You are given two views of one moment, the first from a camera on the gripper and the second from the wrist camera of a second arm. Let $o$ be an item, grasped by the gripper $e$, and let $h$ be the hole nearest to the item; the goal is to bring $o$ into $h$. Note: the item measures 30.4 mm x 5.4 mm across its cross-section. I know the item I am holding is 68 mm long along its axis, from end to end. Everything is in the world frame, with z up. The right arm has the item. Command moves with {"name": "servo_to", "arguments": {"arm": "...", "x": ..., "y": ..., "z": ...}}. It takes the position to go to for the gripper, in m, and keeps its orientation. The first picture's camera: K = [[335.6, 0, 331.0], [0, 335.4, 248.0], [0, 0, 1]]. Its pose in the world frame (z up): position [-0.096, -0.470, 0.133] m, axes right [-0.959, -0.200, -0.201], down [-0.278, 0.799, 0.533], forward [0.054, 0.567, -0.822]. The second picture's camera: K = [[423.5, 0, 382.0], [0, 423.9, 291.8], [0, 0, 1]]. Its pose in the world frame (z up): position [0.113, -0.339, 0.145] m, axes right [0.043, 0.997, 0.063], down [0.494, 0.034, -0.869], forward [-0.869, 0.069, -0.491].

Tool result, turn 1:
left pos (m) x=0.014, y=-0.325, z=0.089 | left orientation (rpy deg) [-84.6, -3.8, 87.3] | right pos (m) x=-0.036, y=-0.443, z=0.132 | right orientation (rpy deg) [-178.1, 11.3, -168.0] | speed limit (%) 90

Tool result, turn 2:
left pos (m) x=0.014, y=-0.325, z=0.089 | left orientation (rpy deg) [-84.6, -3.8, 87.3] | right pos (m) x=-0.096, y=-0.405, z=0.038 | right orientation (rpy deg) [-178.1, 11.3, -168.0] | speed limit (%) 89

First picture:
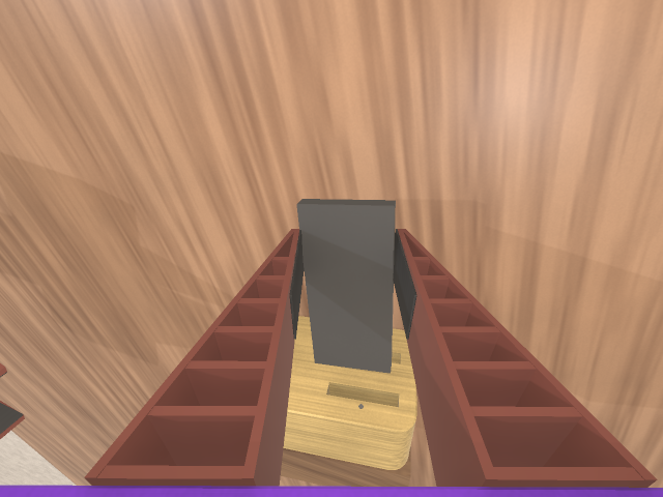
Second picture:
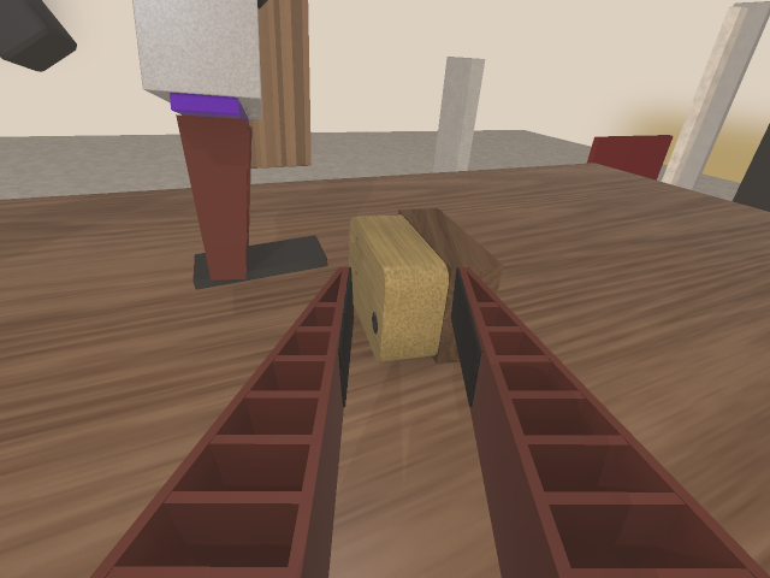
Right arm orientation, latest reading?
[-178.1, 11.3, -168.0]
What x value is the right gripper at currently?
-0.096
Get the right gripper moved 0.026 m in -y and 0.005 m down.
{"name": "servo_to", "arguments": {"arm": "right", "x": -0.096, "y": -0.431, "z": 0.033}}
